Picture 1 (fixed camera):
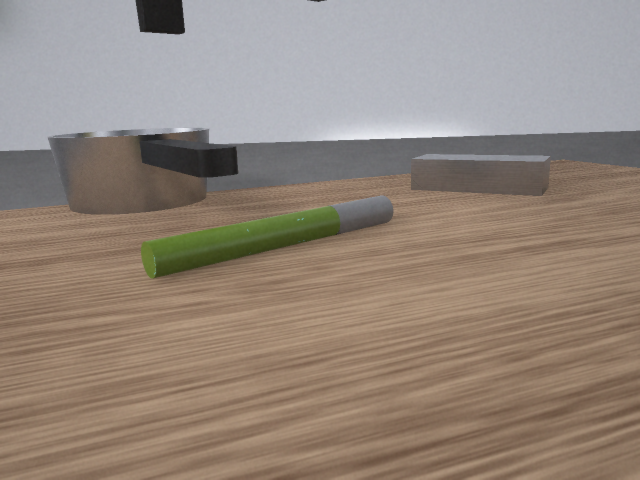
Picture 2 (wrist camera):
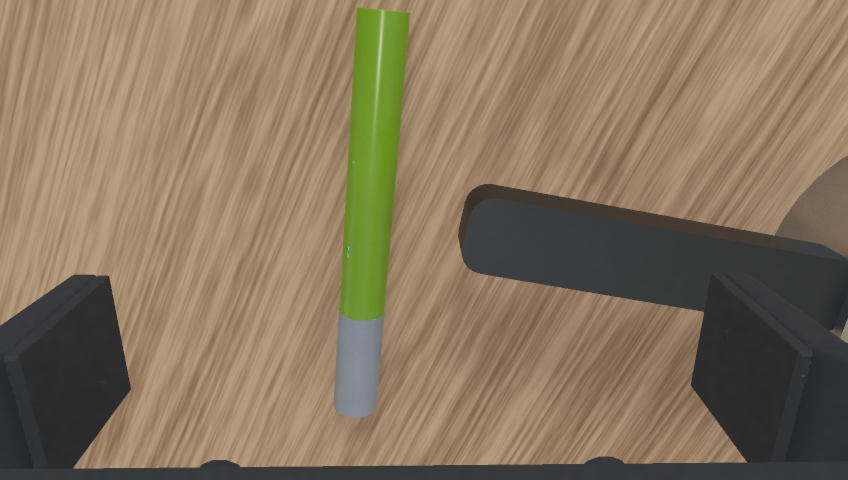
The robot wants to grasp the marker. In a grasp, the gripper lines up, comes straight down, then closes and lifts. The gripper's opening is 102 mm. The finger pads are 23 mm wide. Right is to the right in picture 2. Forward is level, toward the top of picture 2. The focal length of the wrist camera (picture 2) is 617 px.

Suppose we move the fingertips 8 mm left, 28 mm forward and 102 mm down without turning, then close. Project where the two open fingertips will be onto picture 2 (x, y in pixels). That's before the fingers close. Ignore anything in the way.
(224, 92) and (548, 93)

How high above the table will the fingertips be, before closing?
6 mm

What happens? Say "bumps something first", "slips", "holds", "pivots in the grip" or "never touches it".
holds
